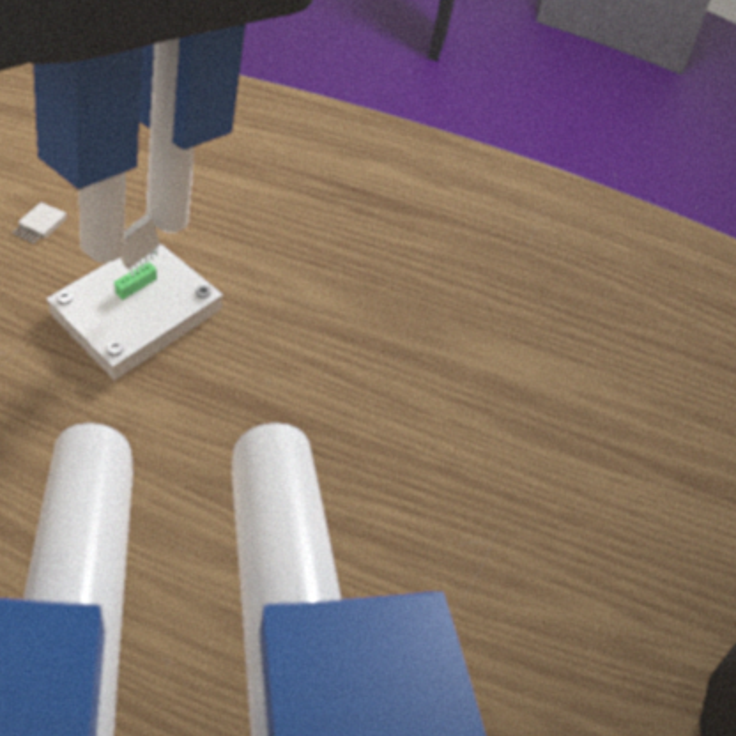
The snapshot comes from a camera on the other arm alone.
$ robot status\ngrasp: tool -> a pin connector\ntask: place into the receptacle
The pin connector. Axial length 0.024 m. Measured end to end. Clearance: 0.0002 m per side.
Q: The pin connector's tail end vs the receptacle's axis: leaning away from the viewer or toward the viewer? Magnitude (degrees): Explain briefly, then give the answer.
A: Lower end at x=145, y=265
20 mm back along its center line: x=135, y=234
If it were straight, that would be at x=142, y=227
The difference has a component of 5.6 px toward the viewer
At about 1.77 px/mm, that's 5.6 / 1.77 = 3.2 mm
Its tail end leans asin(3.2 / 20) = 9° that way, so its lower end points away from the viewer
Final answer: toward, 9 degrees

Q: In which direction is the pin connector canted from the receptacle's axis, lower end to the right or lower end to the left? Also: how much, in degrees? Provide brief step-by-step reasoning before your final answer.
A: Lower end at x=145, y=265
20 mm back along its center line: x=135, y=234
If it were straight, that would be at x=142, y=227
The difference has a component of 8.0 px to the left
At about 2.66 px/mm, that's 8.0 / 2.66 = 3.0 mm
Its tail end leans asin(3.0 / 20) = 9° that way, so its lower end points to the right
Final answer: right, 9 degrees

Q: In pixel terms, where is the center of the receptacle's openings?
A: x=135, y=274

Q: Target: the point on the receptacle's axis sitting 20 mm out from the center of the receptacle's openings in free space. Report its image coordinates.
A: x=132, y=238

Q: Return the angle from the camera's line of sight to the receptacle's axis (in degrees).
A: 45 degrees

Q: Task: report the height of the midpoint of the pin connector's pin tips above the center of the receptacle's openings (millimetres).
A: 8.4 mm

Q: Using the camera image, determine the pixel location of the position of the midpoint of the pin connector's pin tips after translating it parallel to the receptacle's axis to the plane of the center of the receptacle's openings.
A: x=145, y=279

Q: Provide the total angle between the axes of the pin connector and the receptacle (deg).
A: 13 degrees
